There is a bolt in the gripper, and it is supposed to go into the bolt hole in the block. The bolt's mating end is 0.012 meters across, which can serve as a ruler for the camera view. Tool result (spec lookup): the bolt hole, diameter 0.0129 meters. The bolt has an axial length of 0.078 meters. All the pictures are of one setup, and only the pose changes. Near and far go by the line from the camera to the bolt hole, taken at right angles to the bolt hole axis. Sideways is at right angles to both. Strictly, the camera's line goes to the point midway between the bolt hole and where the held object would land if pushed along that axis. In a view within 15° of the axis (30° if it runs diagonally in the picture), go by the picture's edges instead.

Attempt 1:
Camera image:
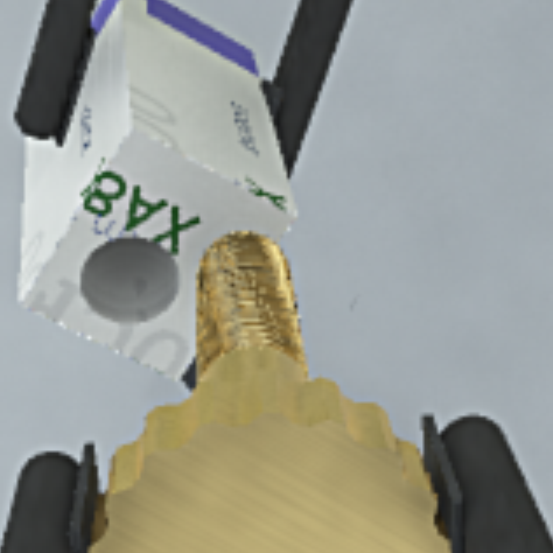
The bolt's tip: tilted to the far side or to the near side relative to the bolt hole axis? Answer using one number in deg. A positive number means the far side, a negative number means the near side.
12

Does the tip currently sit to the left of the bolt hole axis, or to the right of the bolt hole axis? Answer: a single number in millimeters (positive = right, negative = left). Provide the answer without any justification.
14.4
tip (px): (243, 274)
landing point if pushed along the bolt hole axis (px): (242, 268)
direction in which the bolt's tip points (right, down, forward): [0.03, -0.40, 0.92]

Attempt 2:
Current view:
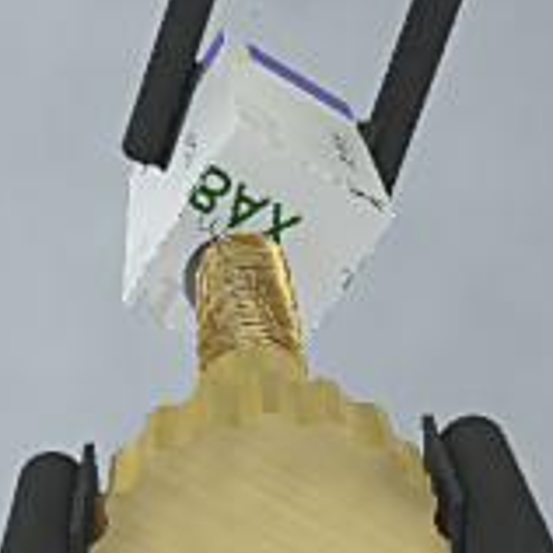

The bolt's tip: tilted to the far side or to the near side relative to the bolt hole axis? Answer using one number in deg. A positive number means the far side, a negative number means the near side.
4

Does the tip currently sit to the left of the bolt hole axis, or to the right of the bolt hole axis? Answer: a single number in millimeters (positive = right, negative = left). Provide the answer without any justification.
1.6

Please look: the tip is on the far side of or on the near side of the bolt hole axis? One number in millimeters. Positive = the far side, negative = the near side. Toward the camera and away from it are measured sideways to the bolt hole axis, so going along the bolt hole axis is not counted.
-3.3
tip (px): (243, 274)
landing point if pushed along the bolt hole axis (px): (240, 255)
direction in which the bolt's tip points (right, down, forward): [0.03, -0.40, 0.92]

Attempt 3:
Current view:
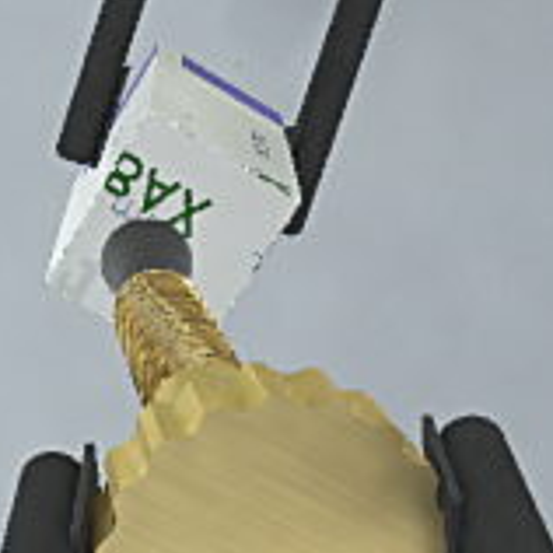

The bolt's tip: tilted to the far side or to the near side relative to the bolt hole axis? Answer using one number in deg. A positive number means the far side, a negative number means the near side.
5

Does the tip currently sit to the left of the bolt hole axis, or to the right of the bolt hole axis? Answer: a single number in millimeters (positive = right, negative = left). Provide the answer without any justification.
2.0

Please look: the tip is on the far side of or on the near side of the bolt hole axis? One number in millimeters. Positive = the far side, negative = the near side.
1.0
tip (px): (157, 312)
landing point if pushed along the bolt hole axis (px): (160, 271)
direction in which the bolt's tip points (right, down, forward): [-0.12, -0.32, 0.94]

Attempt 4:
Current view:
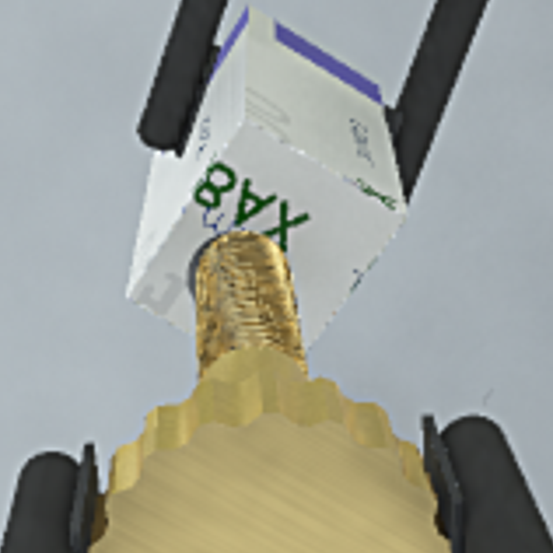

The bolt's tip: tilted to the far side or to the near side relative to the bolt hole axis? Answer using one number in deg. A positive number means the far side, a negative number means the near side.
6

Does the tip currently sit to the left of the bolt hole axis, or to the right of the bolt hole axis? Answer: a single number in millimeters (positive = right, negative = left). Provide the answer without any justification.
0.8

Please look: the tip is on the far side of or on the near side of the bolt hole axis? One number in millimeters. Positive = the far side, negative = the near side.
-1.3
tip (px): (243, 274)
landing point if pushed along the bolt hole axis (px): (243, 268)
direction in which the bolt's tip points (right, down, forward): [0.03, -0.40, 0.92]

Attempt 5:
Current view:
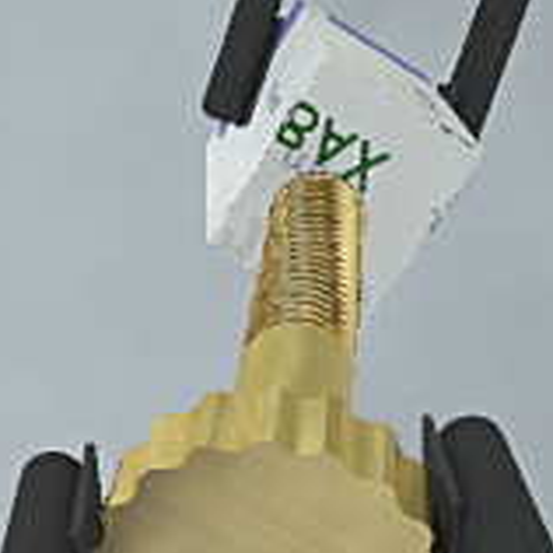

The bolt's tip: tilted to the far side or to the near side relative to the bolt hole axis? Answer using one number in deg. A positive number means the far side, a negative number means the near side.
-5

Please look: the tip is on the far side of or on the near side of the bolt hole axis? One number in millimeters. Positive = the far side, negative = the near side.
-3.2
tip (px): (318, 216)
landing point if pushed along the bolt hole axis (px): (313, 197)
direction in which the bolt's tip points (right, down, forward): [0.15, -0.50, 0.85]

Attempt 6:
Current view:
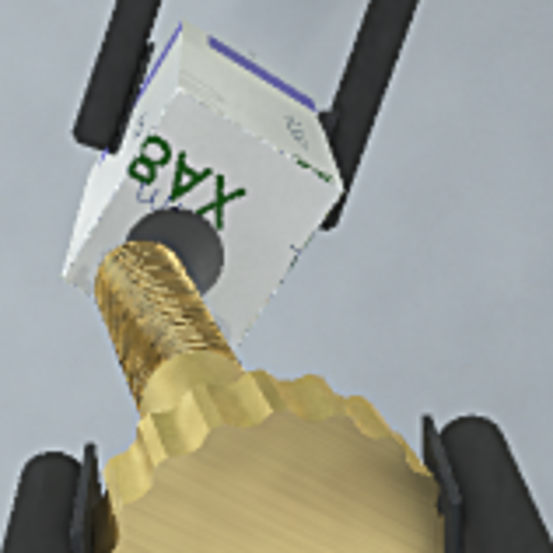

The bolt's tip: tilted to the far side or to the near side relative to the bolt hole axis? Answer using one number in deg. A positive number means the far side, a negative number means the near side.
2

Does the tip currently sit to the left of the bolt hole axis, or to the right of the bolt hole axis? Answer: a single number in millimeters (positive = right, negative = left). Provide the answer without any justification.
-4.0

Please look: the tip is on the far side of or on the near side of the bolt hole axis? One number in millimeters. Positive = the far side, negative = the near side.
3.6
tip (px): (139, 283)
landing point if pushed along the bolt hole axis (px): (139, 280)
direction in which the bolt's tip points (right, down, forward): [-0.15, -0.38, 0.91]

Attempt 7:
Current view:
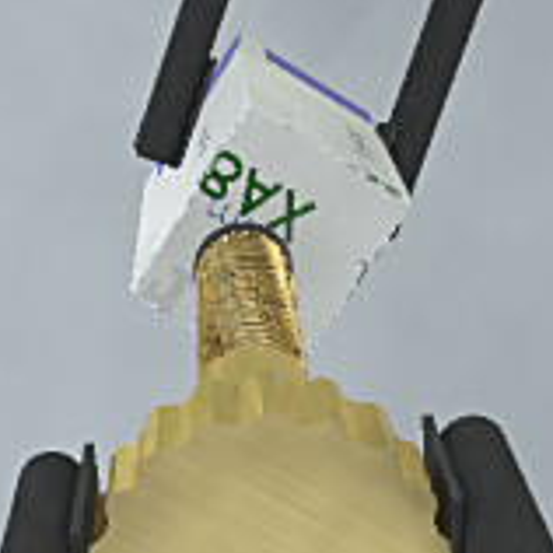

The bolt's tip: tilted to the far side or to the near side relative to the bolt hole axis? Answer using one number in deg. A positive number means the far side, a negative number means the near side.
0

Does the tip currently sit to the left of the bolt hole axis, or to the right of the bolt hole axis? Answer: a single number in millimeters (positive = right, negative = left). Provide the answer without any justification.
0.0

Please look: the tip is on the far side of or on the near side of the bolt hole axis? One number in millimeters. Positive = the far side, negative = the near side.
0.0
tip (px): (243, 274)
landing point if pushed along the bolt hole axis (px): (243, 270)
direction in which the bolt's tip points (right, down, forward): [0.03, -0.40, 0.92]

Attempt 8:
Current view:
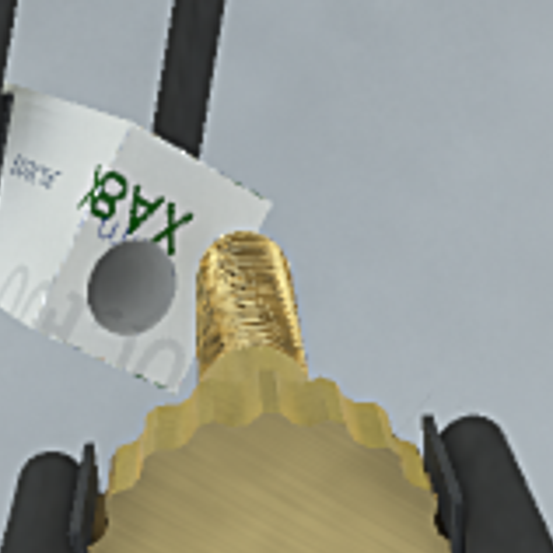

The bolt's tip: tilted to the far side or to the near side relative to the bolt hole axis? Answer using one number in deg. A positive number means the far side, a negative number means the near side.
23

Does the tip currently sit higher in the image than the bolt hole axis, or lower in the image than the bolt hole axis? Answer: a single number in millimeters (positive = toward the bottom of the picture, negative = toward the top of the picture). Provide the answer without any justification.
-7.9

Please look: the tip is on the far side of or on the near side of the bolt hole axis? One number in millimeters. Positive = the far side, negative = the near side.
8.5
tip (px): (243, 274)
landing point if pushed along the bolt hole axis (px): (209, 258)
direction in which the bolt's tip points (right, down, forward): [0.03, -0.40, 0.92]
